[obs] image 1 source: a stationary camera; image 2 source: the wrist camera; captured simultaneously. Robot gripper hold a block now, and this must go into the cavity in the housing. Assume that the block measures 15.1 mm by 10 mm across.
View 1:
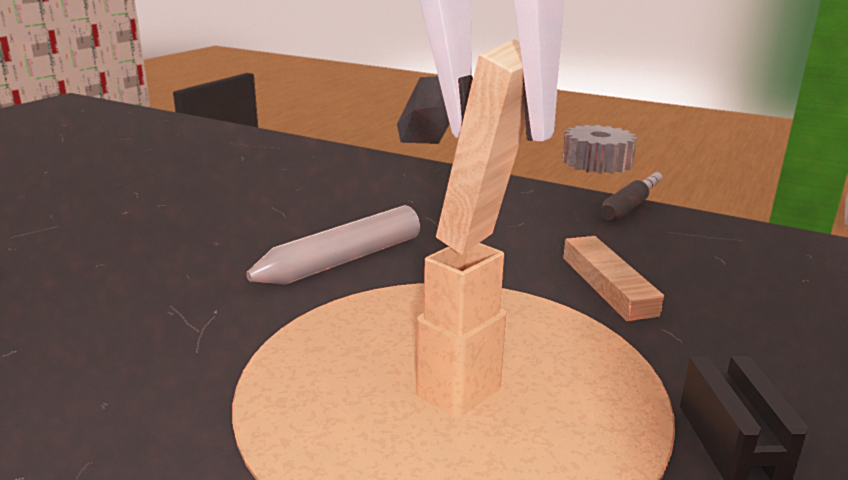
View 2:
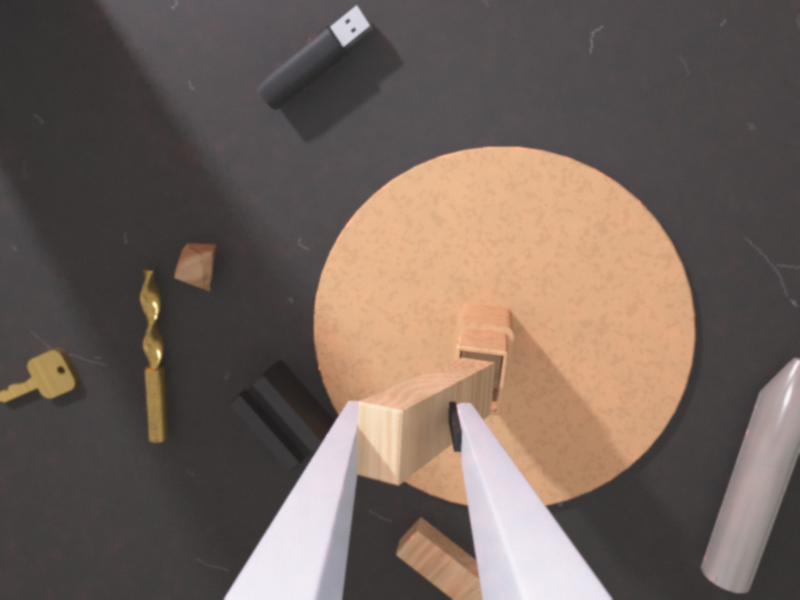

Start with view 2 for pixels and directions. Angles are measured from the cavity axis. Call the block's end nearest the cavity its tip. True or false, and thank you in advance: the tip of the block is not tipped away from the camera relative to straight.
False
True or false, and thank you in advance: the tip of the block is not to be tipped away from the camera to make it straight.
True
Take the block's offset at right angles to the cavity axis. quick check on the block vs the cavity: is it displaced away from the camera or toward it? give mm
toward the camera, 1.2 mm
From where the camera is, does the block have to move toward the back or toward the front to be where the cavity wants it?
back
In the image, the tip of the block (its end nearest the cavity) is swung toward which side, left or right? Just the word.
right
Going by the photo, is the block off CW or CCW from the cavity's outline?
It's off 3° CCW.
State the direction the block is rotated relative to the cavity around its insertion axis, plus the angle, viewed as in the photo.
counterclockwise, 3°
